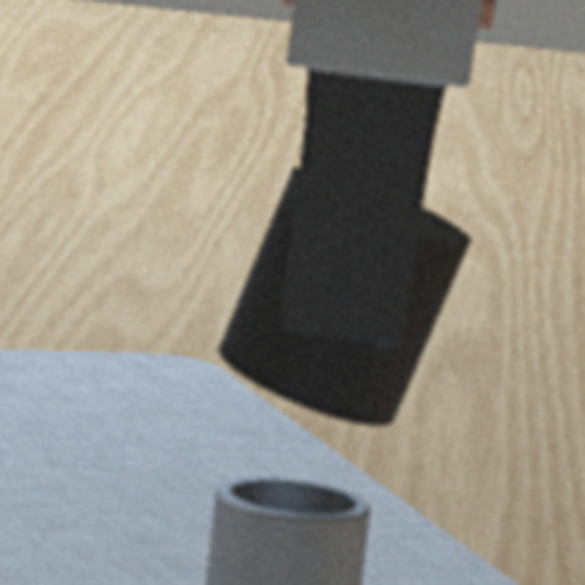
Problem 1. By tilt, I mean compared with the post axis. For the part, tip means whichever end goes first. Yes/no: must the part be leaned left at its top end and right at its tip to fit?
yes
